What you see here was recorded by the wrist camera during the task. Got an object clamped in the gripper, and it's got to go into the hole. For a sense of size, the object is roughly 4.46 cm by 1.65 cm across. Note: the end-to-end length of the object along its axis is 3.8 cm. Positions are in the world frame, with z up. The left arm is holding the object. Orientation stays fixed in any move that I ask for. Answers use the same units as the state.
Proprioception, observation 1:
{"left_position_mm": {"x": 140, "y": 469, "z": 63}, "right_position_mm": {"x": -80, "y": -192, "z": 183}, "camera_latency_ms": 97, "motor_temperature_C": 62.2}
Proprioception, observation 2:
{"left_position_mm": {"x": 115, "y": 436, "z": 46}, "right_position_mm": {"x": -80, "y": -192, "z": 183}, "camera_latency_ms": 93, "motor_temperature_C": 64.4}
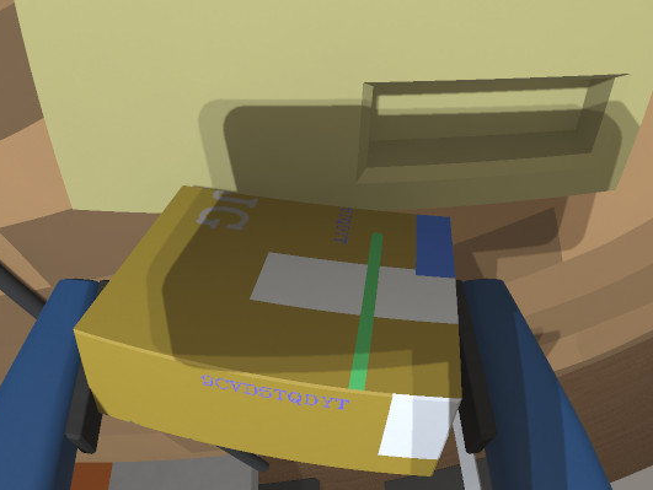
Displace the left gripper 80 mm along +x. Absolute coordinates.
{"x": 195, "y": 436, "z": 46}
